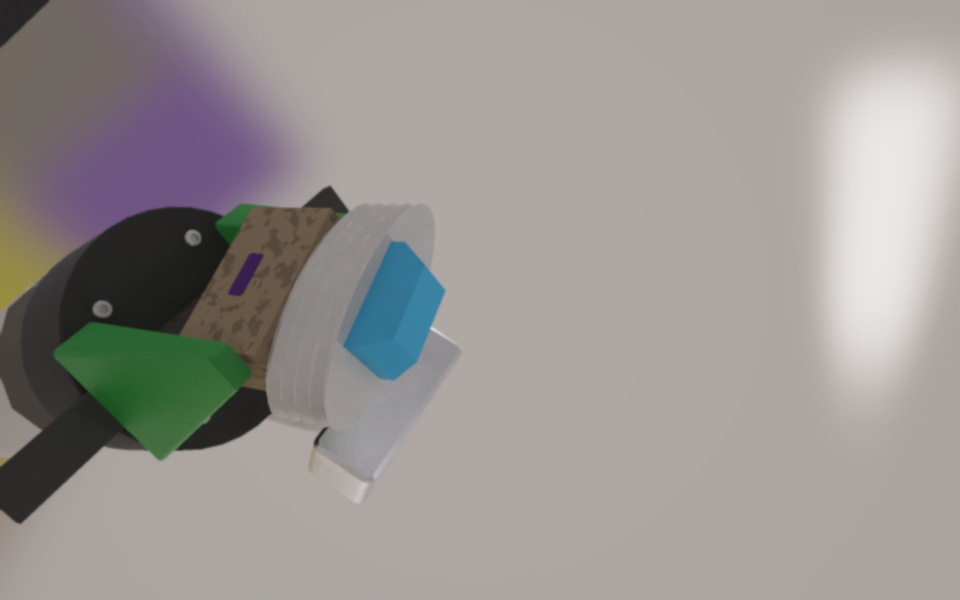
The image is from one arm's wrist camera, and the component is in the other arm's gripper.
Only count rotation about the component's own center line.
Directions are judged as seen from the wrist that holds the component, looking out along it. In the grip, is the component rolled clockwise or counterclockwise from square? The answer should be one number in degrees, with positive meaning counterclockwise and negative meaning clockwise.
-19
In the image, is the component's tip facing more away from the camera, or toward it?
toward
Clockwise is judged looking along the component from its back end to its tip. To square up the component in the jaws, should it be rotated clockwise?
no
